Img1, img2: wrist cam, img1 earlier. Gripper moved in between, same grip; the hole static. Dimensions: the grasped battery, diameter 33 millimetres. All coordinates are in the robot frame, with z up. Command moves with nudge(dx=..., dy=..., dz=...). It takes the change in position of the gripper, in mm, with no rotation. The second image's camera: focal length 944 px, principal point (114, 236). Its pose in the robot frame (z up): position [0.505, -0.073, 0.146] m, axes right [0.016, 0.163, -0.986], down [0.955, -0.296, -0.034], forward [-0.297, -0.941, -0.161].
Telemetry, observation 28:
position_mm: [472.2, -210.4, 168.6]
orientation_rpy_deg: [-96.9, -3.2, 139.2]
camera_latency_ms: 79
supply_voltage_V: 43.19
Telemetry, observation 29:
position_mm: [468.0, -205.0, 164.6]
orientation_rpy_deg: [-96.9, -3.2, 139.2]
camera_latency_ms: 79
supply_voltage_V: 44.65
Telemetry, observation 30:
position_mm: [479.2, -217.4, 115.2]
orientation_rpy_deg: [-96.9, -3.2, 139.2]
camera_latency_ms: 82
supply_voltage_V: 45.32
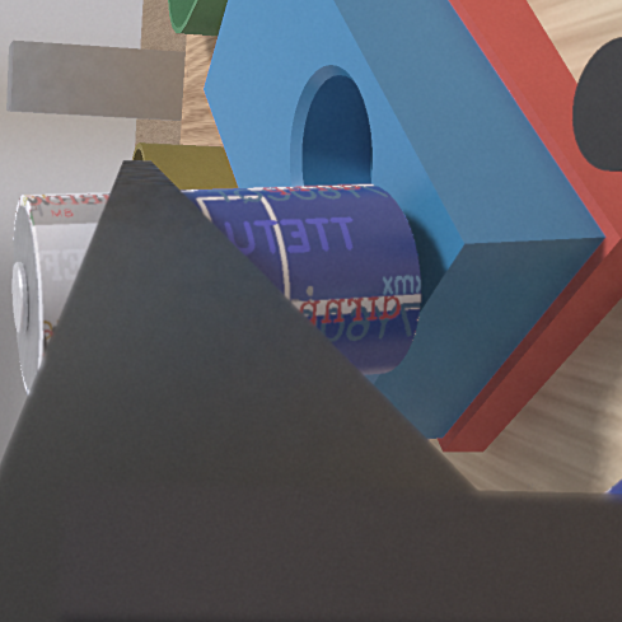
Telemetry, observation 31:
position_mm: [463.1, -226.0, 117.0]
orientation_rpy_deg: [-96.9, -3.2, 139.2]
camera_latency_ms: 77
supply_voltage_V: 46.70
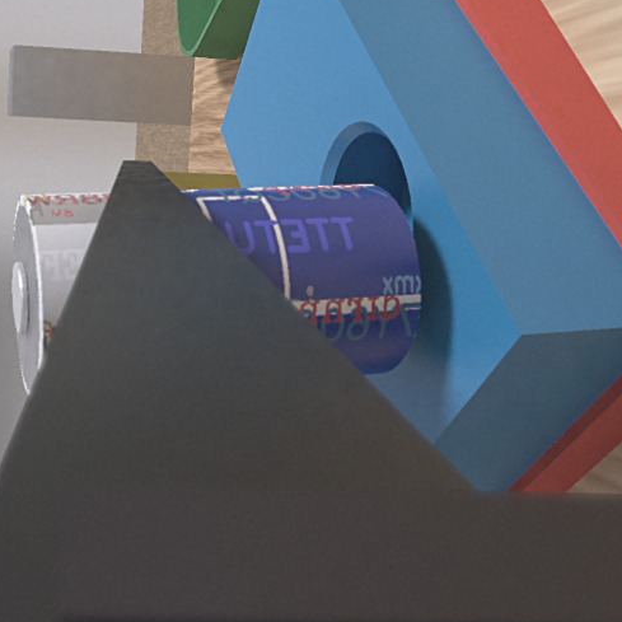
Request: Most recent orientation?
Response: [-96.9, -3.2, 139.2]

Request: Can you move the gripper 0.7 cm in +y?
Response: nudge(dx=0.0, dy=7.0, dz=0.0)

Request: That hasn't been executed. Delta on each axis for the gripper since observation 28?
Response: [-9.1, -15.6, -51.6]
